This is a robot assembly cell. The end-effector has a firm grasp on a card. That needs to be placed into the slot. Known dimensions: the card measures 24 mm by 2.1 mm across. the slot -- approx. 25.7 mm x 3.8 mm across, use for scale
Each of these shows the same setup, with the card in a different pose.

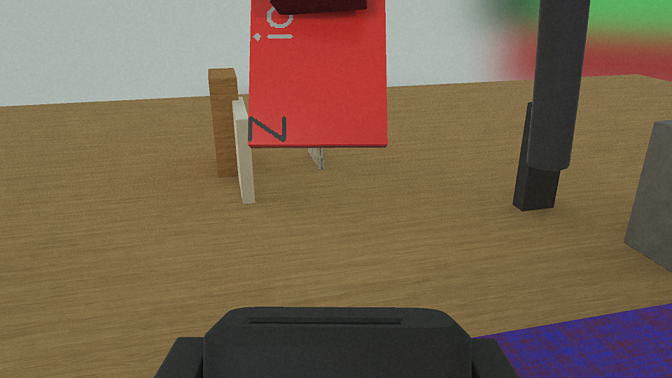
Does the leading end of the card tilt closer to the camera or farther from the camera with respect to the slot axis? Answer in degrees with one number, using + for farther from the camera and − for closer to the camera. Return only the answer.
-5.2
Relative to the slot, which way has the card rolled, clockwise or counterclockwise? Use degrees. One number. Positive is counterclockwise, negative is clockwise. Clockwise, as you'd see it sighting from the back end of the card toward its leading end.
-1.7
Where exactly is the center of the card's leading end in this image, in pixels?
(317, 146)
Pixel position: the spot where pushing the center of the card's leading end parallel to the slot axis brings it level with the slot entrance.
(315, 318)

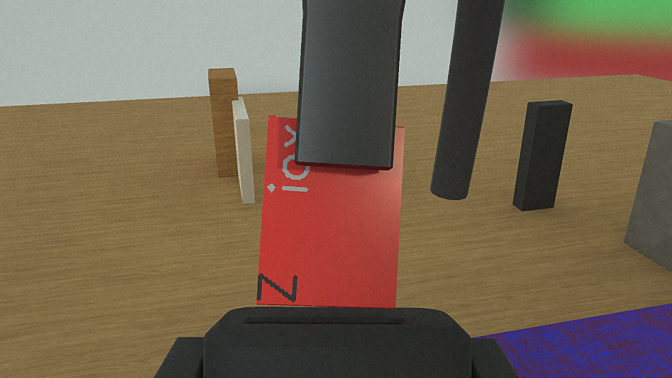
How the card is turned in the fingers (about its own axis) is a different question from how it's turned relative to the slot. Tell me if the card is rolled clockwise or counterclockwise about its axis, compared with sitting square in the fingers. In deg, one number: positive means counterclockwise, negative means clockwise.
+8.0
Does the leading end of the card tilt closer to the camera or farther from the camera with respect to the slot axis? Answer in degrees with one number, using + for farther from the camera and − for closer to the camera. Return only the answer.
-0.1
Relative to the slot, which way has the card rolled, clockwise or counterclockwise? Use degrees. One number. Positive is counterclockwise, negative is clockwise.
+8.0
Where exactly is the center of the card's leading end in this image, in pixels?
(326, 305)
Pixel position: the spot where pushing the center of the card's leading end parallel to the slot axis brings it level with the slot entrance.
(326, 317)

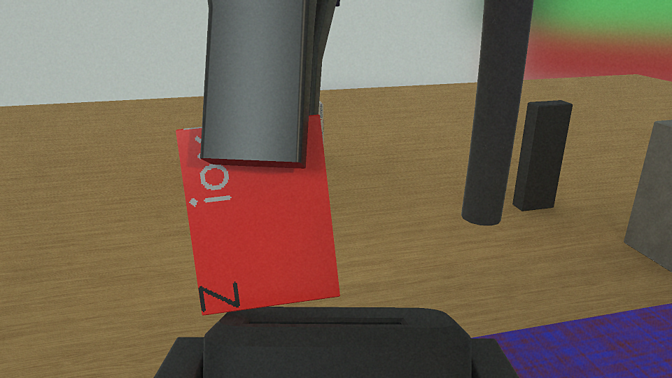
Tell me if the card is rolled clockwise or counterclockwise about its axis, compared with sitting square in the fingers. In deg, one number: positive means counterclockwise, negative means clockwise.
+8.6
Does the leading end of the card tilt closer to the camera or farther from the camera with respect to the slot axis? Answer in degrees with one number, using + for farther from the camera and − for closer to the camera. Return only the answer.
+8.2
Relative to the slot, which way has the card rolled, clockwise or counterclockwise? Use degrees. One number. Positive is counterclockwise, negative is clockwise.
+4.3
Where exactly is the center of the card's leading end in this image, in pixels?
(272, 304)
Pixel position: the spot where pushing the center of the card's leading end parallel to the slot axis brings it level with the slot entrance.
(272, 314)

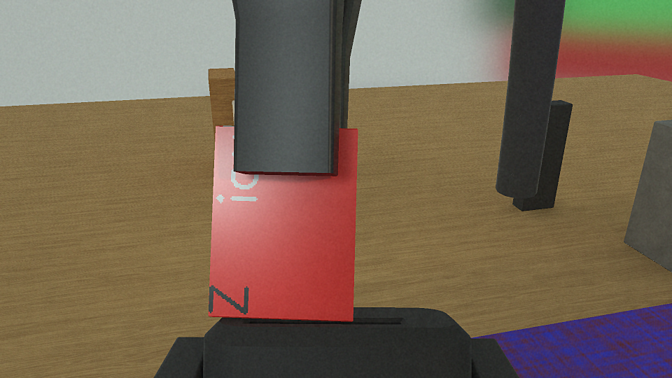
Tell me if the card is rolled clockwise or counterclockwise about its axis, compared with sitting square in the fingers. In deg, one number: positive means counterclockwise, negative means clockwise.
+6.1
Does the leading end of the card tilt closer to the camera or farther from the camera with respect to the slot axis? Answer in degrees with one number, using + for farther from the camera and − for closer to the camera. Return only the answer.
+0.1
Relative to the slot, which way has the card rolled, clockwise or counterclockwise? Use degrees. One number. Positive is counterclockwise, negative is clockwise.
-2.8
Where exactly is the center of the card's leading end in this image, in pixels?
(281, 318)
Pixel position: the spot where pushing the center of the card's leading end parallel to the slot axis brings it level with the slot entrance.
(281, 320)

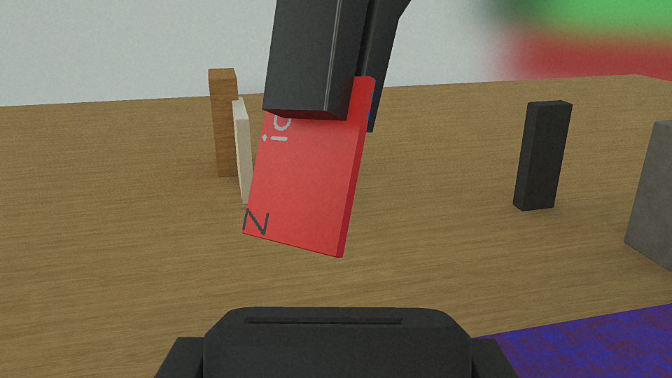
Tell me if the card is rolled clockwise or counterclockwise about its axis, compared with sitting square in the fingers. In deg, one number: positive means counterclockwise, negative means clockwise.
0.0
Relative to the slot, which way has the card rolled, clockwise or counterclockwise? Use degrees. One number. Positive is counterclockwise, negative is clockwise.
-37.9
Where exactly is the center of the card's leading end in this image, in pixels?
(288, 244)
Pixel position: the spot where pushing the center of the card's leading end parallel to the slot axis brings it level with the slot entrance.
(287, 309)

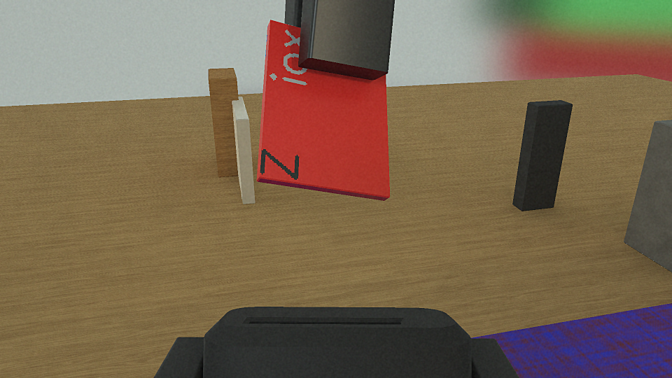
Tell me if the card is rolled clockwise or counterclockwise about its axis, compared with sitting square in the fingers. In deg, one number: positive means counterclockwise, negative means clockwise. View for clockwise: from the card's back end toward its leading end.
-1.2
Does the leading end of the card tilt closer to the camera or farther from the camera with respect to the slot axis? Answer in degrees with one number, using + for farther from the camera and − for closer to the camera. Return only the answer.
-18.4
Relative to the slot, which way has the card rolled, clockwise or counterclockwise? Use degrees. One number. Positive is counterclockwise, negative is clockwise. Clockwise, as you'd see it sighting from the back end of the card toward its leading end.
+21.2
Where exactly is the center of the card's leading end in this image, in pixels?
(325, 190)
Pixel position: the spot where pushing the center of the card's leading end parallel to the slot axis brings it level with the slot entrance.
(324, 318)

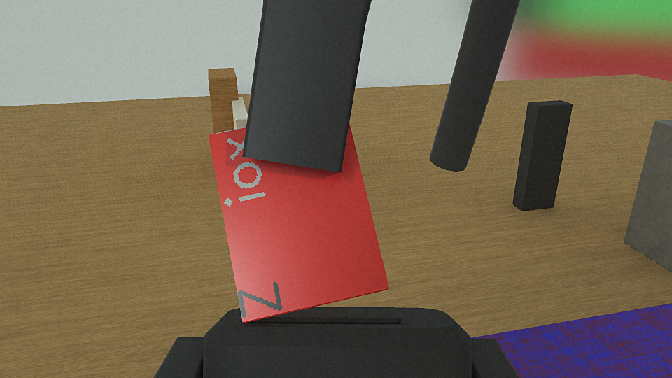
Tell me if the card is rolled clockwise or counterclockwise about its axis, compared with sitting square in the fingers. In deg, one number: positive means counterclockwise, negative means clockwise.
+2.7
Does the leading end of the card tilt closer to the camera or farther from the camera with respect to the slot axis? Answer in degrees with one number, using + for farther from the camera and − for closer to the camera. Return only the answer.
-8.7
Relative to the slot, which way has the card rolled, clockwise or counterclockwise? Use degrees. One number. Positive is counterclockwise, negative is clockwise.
0.0
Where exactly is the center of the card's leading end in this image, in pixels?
(316, 306)
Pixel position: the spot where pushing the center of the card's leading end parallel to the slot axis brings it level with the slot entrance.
(316, 324)

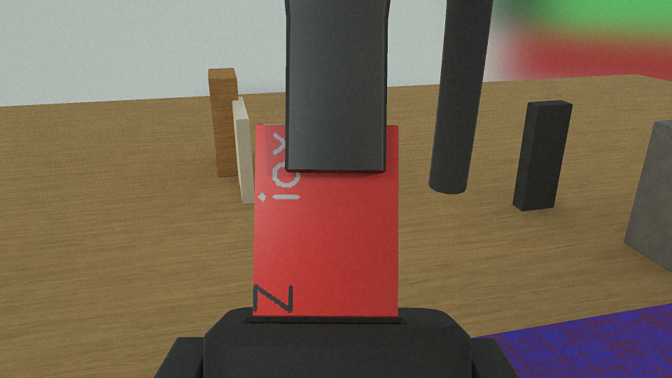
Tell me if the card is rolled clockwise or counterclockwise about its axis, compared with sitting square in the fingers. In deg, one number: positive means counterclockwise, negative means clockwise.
0.0
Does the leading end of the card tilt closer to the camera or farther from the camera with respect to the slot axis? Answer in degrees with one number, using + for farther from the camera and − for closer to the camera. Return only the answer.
0.0
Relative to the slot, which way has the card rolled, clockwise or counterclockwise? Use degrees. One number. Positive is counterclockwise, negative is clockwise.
0.0
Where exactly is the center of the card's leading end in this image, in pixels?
(325, 315)
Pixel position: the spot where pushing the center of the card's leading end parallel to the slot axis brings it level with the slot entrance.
(325, 320)
